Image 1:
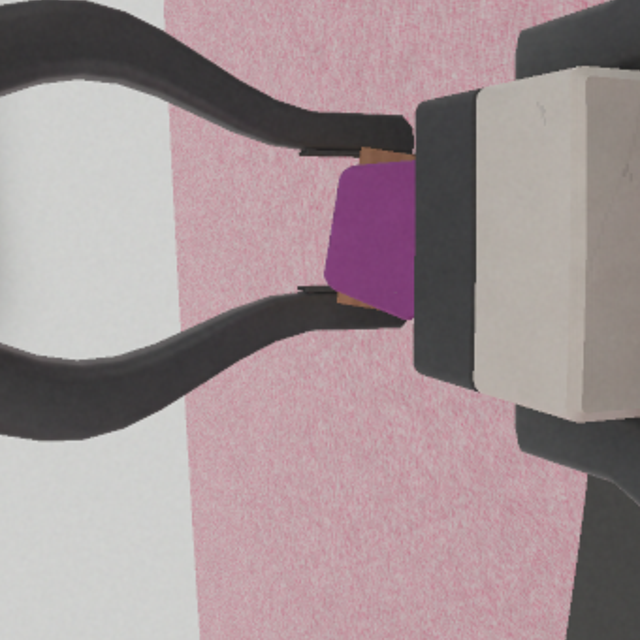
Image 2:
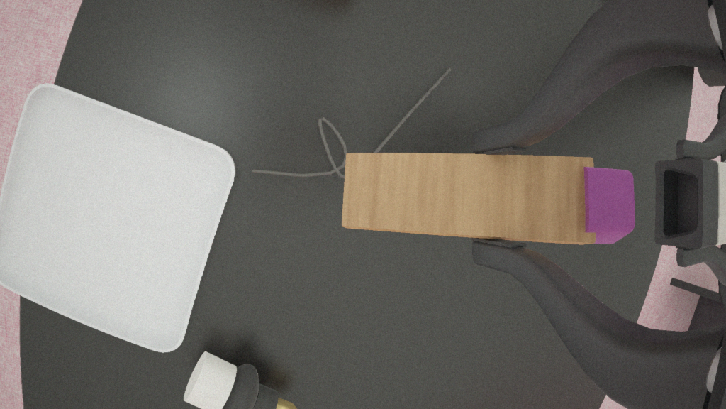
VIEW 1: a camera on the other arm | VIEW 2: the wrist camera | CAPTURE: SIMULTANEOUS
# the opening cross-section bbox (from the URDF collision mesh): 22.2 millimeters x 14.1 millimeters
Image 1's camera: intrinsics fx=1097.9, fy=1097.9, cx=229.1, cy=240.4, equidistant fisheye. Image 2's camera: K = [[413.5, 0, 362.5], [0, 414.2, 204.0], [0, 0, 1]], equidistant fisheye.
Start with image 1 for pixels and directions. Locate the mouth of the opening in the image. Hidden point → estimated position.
(500, 238)
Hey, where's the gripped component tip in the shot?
(381, 234)
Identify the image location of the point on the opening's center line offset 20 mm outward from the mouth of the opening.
(419, 235)
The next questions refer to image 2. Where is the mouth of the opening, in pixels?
(678, 203)
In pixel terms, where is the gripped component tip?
(623, 203)
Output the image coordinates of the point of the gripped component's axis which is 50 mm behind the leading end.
(449, 195)
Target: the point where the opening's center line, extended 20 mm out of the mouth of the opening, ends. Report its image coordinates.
(646, 203)
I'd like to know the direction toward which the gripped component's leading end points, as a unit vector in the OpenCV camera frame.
[0.99, 0.04, -0.11]
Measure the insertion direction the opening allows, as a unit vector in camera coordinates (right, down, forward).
[0.96, -0.01, 0.26]
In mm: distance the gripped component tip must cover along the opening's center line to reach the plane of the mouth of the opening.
31.5 mm
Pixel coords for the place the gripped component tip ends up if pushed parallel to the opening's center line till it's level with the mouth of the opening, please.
(678, 203)
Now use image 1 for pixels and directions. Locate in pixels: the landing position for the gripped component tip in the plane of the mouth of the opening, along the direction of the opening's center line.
(500, 238)
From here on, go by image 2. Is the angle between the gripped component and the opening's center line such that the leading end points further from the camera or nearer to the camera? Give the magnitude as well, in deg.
nearer, 22 deg
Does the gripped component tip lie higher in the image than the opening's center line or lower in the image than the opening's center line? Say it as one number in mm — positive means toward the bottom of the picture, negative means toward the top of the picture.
0.1
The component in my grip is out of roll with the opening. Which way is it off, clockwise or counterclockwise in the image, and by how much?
Counterclockwise, by 8°.
